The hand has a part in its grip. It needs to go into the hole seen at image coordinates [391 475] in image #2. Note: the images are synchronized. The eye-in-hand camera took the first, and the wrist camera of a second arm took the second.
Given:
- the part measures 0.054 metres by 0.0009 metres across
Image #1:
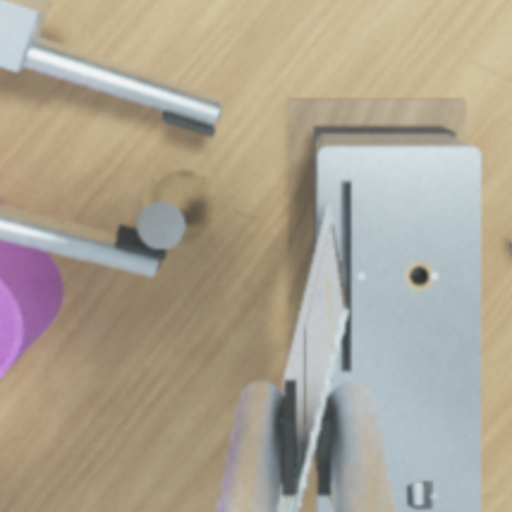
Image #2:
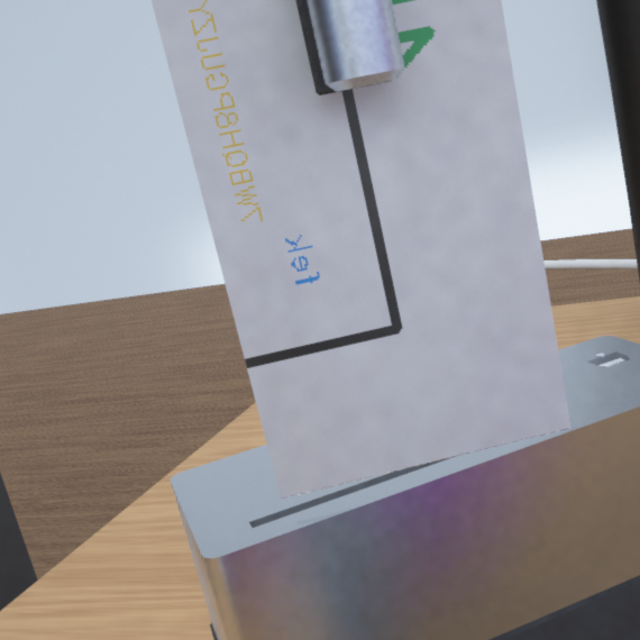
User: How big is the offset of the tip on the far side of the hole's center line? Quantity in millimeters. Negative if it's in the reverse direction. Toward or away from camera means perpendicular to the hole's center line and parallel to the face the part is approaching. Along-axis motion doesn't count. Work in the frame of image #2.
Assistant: -10.2
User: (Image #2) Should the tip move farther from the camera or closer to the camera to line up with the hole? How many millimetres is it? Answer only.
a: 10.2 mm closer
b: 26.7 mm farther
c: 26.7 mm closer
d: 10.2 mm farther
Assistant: d
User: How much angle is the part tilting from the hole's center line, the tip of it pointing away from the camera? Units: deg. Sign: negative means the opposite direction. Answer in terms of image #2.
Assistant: 0
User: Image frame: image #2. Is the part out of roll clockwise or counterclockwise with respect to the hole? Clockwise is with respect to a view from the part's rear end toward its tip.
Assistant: clockwise
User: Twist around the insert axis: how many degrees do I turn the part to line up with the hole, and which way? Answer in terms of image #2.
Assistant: 14°, counterclockwise
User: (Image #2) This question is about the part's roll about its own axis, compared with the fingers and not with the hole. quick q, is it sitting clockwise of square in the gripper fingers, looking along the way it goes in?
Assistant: yes
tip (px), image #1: (306, 295)
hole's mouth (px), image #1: (346, 276)
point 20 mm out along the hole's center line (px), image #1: (350, 299)
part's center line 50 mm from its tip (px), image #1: (306, 372)
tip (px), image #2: (427, 462)
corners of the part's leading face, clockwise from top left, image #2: (288, 495), (562, 428), (563, 430), (288, 497)
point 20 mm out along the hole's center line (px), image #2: (369, 378)
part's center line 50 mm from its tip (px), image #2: (370, 189)
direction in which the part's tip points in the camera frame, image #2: [0.19, 0.94, 0.27]
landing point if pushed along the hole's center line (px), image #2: (433, 488)
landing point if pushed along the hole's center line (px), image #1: (306, 289)
